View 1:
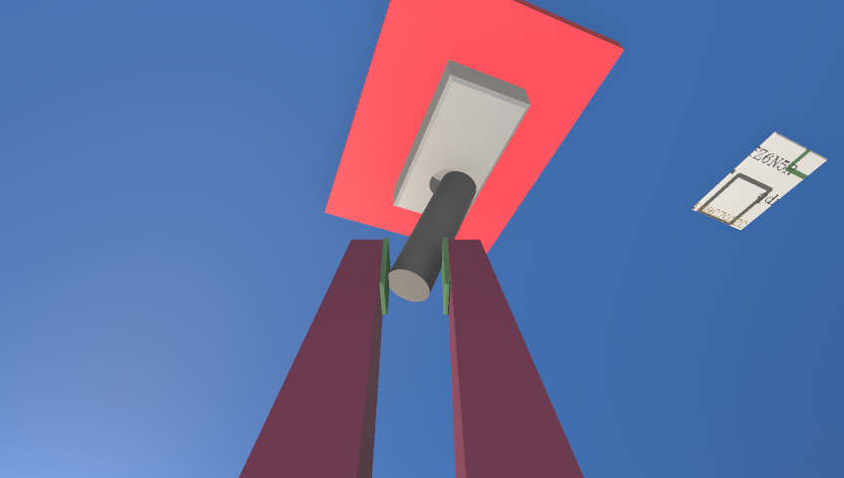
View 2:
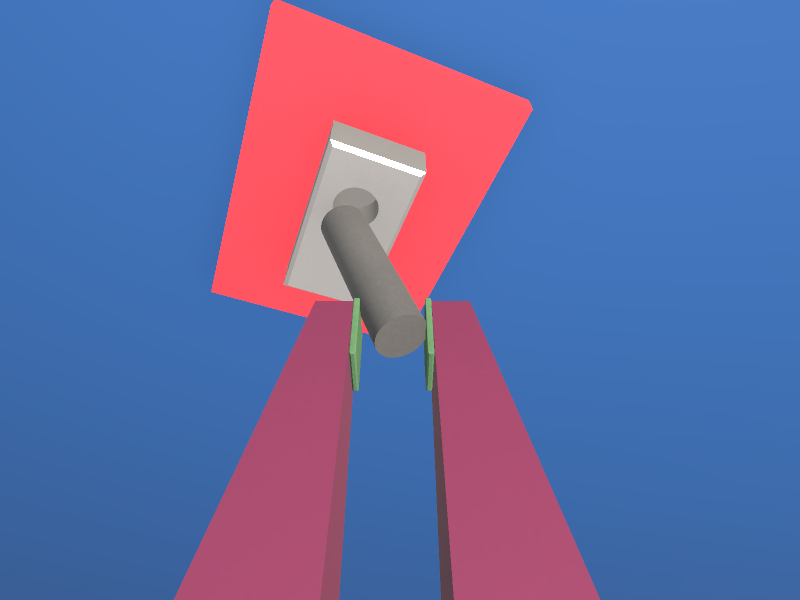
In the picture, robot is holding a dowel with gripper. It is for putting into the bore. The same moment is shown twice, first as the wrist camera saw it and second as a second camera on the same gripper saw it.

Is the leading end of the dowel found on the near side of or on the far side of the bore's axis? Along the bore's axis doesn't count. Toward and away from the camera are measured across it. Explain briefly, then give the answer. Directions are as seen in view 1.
View 1: leading end at (458, 186), bore at (447, 184)
View 2: leading end at (343, 224), bore at (355, 207)
Let g be the gap along the axis, d the offset away from view 1's camera, and s the offset to the right in view 1
s ≈ 3.0 mm
In view 1 it looks 0.9 mm out along the axis: 0.59 g + 0.81 d - 0.02 s = 0.9
In view 2 it looks 4.2 mm out along the axis: 0.54 g - 0.81 d + 0.22 s = 4.2
Solving: g = 4.0 mm, d = -1.7 mm
Answer: Near side
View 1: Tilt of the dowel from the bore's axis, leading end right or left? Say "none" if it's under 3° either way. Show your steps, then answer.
Leading end at (458, 186)
30 mm back along its center line: (422, 258)
If it were straight, that would be at (466, 262)
The difference has a component of 43.5 px left
At about 4.21 px/mm, that's 43.5 / 4.21 = 10.3 mm
Its tail end leans asin(10.3 / 30) = 20° that way, so its leading end points right
Answer: Right
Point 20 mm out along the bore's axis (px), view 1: (450, 229)
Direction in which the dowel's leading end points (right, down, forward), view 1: [0.35, -0.65, 0.68]
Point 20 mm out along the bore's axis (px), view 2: (350, 259)
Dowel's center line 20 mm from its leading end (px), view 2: (369, 274)
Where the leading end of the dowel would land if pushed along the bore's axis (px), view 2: (344, 215)
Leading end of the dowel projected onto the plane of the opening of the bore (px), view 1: (457, 178)
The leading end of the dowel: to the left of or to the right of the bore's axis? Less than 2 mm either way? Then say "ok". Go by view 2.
Left
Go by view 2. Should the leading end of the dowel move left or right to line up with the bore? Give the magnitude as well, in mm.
Right, 2.4 mm
